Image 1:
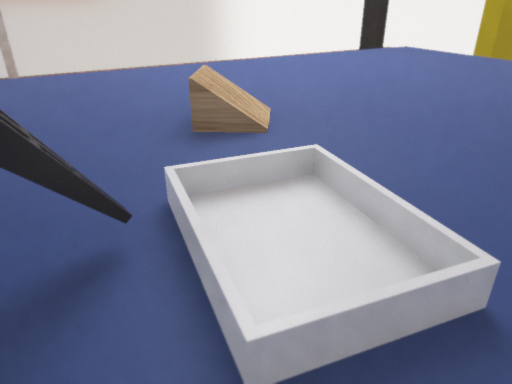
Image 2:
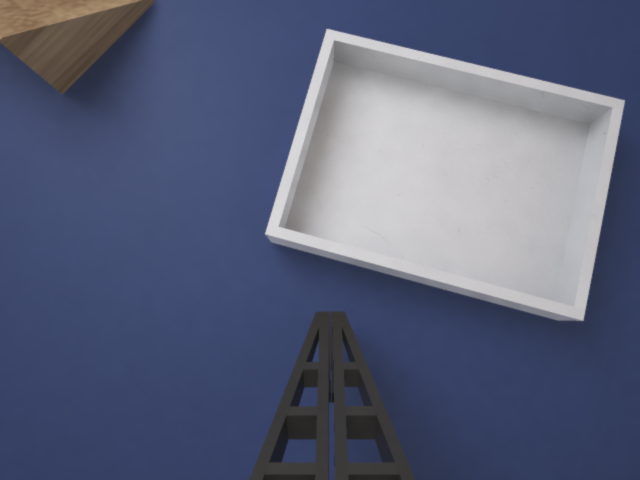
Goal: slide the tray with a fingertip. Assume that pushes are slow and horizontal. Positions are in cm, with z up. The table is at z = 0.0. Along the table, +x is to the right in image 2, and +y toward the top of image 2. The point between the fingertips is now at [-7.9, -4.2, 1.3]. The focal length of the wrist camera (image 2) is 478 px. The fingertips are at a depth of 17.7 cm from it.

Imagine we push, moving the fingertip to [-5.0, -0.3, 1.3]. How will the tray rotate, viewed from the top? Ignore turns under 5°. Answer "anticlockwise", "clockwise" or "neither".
neither

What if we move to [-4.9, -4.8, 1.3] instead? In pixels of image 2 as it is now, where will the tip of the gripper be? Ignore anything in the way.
[412, 332]

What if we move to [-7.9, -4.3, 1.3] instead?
[330, 319]

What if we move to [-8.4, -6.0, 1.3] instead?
[317, 365]

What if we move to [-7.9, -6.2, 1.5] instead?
[330, 371]

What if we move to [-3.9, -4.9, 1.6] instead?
[440, 337]
